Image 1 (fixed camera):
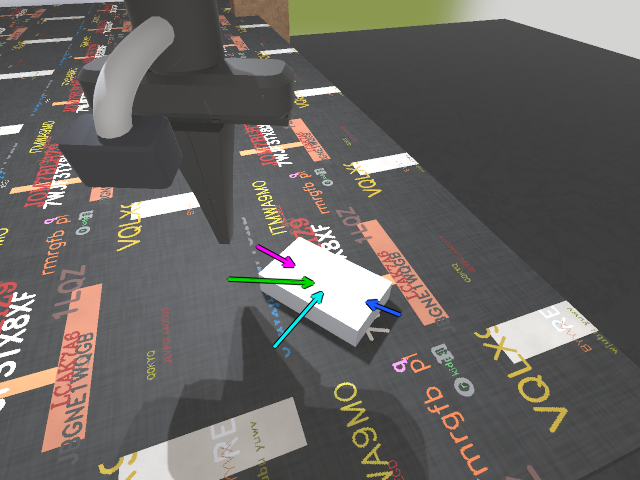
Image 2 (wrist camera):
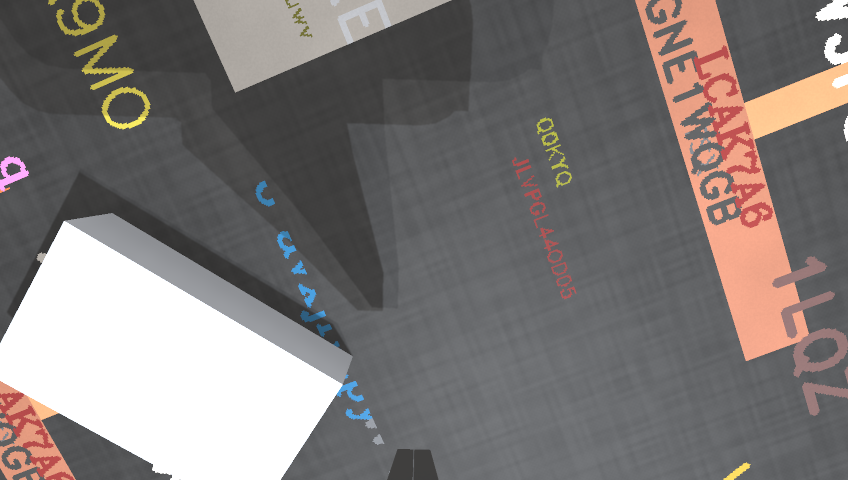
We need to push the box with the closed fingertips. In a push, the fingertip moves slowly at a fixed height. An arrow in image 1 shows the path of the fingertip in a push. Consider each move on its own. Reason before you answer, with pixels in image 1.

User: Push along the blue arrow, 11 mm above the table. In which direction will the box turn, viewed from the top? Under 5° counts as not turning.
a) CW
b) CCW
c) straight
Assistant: Center of mass: (324, 286)
Path: (399, 314) to (368, 302)
Looking along the push, its line passes 2 mm right of the center of mass.
That leaves almost no lever to turn it.
Answer: c

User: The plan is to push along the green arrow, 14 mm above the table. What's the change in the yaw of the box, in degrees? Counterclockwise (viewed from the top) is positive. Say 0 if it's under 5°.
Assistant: Center of mass: (324, 286)
Path: (229, 279) to (311, 282)
Looking along the push, its line passes 2 mm left of the center of mass.
That leaves almost no lever to turn it.
Answer: 0
